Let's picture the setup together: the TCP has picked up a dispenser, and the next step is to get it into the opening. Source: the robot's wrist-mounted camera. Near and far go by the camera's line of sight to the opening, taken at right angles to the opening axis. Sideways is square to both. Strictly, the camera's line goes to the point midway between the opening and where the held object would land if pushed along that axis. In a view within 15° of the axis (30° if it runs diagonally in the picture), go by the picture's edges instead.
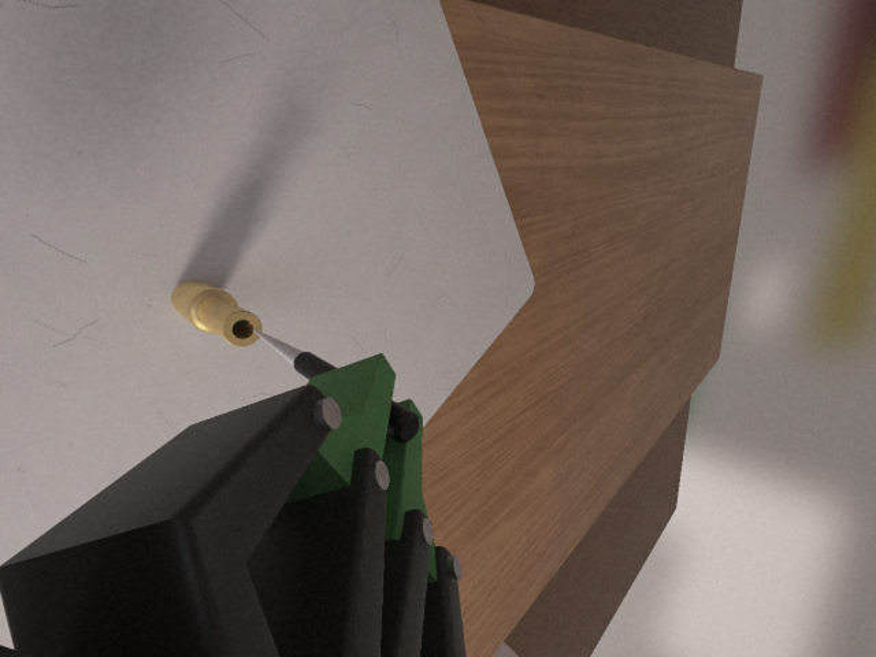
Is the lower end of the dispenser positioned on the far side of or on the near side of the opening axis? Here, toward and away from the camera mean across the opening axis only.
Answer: far side

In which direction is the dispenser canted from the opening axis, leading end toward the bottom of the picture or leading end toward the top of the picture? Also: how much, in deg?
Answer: up, 0.8°

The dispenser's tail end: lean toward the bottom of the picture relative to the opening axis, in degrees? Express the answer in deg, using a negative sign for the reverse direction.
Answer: 0.8

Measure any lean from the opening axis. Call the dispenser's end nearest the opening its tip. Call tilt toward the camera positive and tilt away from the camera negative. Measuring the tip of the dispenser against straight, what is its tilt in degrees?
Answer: +2.8°

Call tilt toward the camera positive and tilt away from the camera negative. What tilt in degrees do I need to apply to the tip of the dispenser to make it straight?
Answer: -2.8°

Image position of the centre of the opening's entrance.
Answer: x=243, y=329

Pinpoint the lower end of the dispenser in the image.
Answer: x=254, y=330

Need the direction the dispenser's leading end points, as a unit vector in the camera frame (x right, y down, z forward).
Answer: [-0.69, -0.23, 0.69]

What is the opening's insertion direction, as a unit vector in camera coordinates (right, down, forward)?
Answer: [-0.67, -0.19, 0.72]

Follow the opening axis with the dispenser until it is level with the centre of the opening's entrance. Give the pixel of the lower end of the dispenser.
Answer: x=248, y=326

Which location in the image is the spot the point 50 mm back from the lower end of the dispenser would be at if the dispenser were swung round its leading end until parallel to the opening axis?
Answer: x=306, y=360
